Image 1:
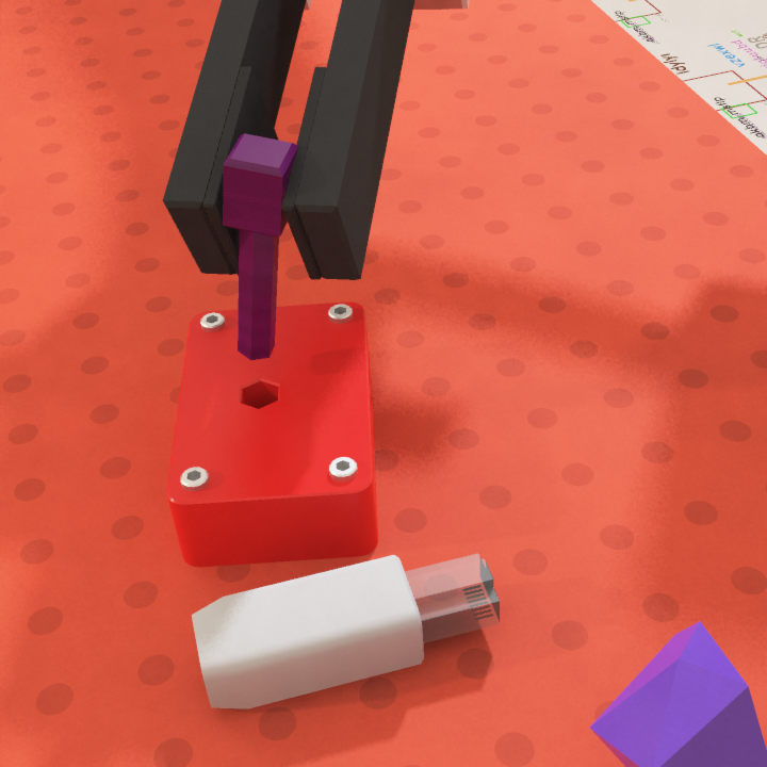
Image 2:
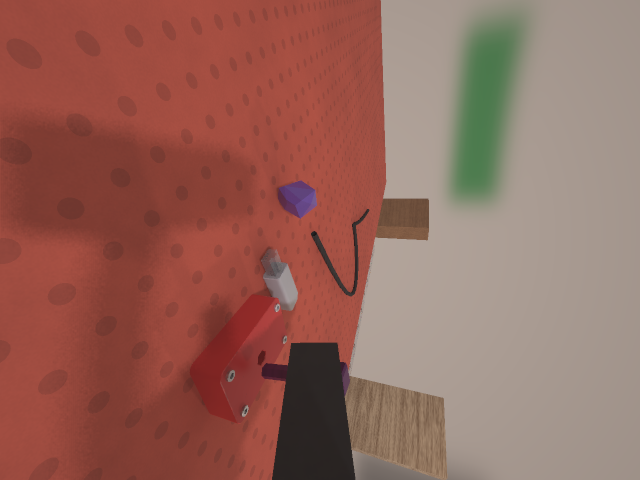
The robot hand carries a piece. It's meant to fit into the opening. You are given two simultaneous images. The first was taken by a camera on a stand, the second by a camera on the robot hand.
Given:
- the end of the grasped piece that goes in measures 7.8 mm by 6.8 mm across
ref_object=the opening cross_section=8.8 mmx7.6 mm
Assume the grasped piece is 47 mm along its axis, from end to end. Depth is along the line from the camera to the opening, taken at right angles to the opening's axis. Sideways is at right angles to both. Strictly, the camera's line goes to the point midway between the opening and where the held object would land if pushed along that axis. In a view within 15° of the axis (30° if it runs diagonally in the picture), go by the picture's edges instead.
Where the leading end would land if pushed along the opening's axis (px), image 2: (255, 368)

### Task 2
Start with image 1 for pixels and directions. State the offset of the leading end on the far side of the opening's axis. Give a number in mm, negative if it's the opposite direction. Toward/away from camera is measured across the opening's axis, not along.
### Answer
6.9
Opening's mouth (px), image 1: (259, 393)
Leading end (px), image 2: (265, 370)
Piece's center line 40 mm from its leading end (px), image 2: (332, 378)

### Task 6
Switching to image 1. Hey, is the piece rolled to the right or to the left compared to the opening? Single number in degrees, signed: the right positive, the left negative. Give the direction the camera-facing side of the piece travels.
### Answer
-14

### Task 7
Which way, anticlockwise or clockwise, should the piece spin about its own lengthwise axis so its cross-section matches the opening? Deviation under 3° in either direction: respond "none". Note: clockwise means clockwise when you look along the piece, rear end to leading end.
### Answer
Anticlockwise
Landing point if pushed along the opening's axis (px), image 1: (260, 371)

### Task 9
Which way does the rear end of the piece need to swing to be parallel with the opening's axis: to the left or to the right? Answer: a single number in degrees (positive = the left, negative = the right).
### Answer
8

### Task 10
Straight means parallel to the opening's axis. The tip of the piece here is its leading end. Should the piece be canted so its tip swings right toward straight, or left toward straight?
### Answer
Right
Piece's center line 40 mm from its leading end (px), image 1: (260, 184)
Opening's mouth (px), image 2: (261, 357)
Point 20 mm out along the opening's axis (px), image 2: (292, 365)

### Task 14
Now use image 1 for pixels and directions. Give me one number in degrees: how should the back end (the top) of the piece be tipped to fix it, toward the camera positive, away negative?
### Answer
-3°

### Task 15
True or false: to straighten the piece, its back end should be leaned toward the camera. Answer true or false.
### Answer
false
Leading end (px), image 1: (256, 348)

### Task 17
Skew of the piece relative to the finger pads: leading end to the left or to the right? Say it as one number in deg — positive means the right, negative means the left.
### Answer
-11

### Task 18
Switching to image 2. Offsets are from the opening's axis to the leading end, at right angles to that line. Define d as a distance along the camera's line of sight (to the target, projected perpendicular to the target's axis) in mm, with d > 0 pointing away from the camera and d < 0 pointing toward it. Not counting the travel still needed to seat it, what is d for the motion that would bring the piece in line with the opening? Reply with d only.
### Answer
3.6

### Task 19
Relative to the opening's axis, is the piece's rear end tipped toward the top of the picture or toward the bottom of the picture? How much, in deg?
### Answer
Up, 6°

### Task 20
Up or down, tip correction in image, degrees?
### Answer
Up 6°
